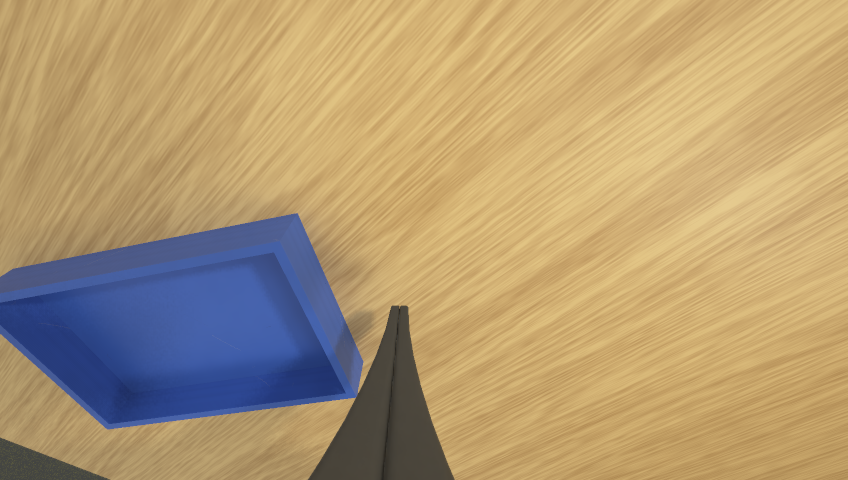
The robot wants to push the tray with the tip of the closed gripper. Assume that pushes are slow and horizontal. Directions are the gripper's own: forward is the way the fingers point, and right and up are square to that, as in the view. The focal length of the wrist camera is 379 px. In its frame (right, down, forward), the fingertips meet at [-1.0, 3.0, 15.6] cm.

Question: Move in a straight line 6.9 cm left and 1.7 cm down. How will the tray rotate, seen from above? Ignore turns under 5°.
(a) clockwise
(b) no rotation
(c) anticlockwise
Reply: b
